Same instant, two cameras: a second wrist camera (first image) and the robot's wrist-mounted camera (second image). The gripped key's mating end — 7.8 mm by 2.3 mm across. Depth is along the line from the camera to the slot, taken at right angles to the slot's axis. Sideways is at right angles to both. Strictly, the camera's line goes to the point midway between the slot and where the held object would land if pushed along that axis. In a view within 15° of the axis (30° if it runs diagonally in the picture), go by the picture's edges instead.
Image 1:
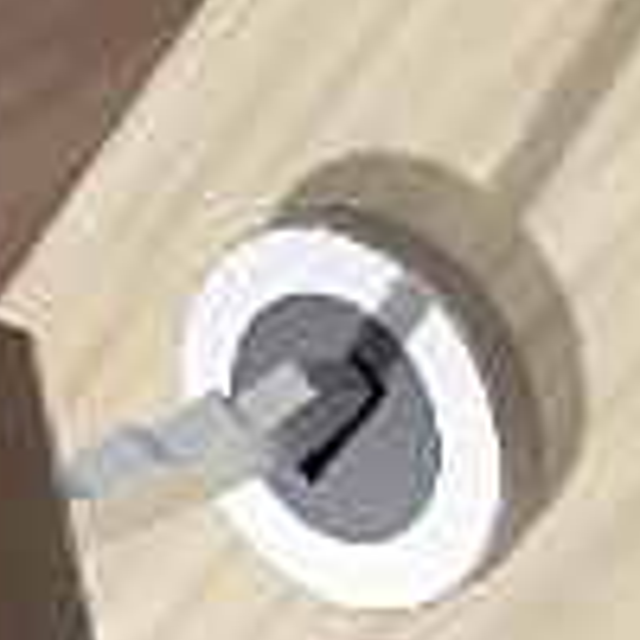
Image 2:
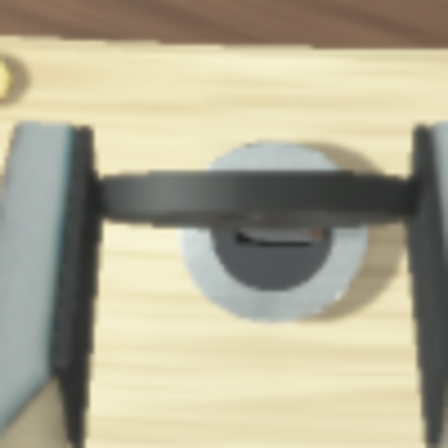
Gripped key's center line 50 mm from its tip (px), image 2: (247, 198)
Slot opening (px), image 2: (272, 232)
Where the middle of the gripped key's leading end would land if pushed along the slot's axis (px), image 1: (353, 385)
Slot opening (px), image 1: (332, 417)
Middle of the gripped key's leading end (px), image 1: (350, 386)
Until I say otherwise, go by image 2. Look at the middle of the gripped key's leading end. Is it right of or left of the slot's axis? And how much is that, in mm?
Right, 3 mm
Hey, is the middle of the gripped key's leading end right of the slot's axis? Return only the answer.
Yes
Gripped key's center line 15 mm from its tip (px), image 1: (162, 463)
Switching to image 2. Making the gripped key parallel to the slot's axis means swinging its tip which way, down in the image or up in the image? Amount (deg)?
Up, 4.2°
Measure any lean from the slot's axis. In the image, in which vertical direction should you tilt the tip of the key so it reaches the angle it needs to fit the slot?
Up
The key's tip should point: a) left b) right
a
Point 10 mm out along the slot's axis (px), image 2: (270, 234)
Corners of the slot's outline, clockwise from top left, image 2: (235, 218), (310, 220), (310, 246), (234, 244)
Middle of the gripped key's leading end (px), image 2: (295, 231)
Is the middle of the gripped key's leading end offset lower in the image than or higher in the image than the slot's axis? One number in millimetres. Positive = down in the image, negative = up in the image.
0
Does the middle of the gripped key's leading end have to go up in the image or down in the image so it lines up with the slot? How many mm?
0 mm
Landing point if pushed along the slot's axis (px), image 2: (295, 231)
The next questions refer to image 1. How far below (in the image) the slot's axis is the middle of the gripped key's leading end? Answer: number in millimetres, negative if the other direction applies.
-1
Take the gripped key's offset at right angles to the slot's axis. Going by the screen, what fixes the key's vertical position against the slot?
Bring it lower
